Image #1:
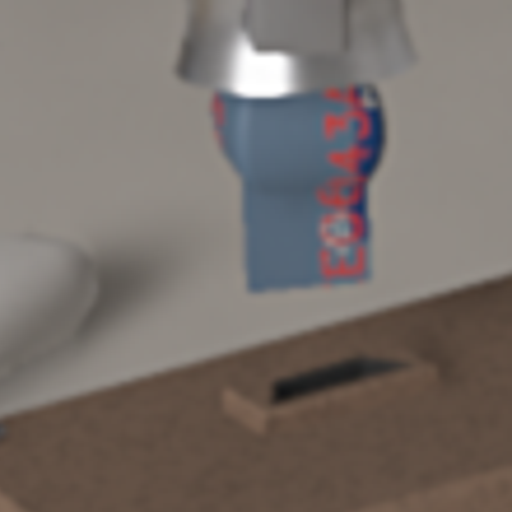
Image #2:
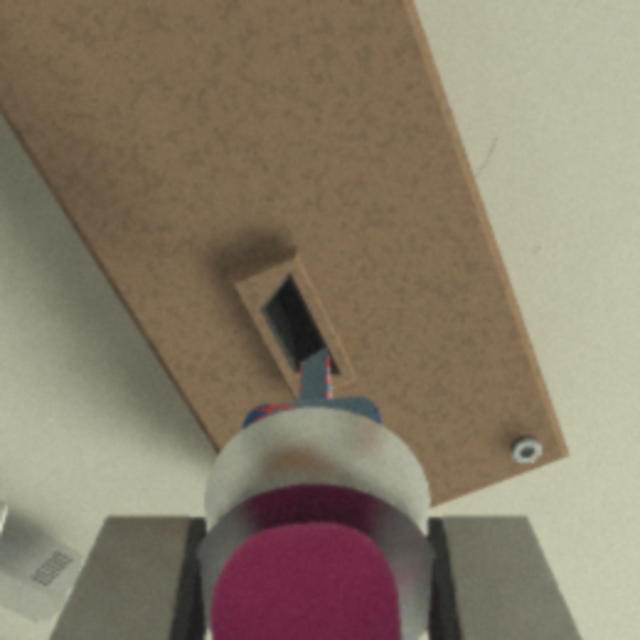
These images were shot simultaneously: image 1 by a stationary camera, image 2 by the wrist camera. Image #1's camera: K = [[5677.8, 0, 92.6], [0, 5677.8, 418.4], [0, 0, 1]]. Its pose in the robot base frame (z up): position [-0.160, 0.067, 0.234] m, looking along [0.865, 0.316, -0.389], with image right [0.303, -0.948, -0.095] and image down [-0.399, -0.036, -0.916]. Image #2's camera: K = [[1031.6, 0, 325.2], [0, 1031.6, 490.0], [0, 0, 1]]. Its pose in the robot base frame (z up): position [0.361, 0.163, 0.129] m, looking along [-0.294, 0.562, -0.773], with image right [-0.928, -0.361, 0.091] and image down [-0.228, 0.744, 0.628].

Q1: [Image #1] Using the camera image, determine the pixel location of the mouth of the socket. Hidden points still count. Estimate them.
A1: (329, 376)

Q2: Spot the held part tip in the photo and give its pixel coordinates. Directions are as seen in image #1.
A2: (306, 283)

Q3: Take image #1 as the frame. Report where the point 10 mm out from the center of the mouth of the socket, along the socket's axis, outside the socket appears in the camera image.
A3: (321, 282)

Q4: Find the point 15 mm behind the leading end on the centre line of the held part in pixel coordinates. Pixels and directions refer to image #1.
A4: (299, 134)

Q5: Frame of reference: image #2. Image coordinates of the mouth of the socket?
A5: (296, 333)

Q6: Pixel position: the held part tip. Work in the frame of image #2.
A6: (318, 393)

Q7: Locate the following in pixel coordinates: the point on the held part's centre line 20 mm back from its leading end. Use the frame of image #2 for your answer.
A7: (317, 496)

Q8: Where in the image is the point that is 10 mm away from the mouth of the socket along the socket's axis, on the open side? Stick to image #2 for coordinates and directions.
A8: (302, 378)

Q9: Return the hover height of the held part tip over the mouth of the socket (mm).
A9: 11

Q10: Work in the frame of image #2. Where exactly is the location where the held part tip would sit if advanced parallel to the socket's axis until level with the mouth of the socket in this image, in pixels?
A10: (311, 344)

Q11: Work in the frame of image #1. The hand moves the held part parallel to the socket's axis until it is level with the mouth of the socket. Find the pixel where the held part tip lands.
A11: (314, 385)

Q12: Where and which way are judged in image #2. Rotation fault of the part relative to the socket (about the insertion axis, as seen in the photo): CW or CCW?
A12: CW

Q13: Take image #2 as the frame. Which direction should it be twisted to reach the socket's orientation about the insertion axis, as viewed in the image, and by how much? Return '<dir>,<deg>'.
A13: counterclockwise,17

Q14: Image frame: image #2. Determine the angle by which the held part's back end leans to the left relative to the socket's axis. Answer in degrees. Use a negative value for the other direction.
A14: 5

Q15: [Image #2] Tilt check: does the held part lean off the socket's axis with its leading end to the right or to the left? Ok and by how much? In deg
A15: 5° right

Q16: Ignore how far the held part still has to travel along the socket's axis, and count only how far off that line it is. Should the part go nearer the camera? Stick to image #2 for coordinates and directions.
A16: Yes

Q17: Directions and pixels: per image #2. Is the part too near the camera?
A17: No

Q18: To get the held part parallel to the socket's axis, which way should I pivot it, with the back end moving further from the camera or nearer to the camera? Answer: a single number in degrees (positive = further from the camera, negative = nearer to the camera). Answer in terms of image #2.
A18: 3

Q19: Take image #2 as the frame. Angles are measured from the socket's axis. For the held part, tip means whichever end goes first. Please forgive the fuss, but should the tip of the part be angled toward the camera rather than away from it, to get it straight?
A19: Yes

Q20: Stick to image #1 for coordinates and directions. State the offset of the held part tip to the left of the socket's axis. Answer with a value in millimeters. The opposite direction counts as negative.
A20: 2

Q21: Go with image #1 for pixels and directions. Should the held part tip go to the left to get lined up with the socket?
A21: no

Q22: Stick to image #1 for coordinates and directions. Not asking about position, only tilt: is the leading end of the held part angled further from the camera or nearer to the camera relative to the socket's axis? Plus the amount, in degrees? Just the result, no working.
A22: 5° nearer

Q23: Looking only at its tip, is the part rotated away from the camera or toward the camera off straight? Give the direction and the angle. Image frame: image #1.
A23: Toward the camera, 5°
